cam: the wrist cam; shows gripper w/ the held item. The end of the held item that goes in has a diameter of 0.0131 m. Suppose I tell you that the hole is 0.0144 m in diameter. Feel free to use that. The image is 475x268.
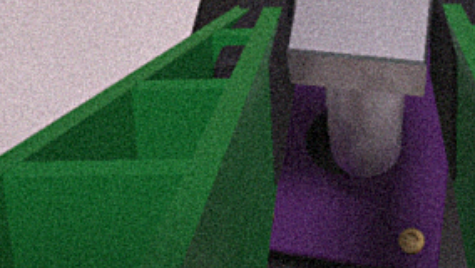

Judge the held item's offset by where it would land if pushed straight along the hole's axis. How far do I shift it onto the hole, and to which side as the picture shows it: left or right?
5 mm to the left
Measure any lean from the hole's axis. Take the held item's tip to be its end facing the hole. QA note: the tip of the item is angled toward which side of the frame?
Right
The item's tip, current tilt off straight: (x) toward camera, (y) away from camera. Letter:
x
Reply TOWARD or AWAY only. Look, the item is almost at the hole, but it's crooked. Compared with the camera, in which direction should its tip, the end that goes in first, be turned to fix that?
AWAY
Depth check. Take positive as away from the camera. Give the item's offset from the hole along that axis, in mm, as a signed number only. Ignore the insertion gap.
-6
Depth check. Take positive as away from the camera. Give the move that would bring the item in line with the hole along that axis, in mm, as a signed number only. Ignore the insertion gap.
+6
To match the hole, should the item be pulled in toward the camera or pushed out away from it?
Pushed out
